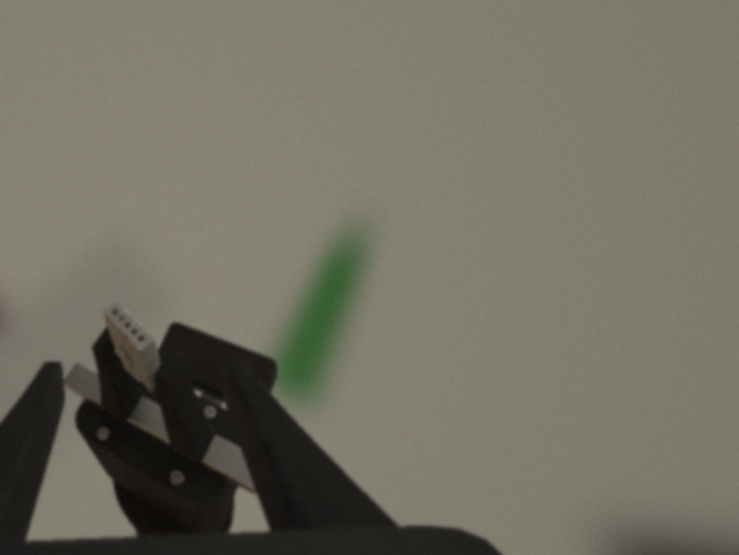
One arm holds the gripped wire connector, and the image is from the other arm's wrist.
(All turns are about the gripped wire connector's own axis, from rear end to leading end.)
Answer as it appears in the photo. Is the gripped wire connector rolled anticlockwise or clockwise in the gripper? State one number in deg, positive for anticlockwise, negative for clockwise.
-20
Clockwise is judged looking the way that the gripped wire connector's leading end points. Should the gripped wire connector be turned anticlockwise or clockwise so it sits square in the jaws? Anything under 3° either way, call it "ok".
Clockwise
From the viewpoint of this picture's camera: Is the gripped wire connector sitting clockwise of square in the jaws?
Yes
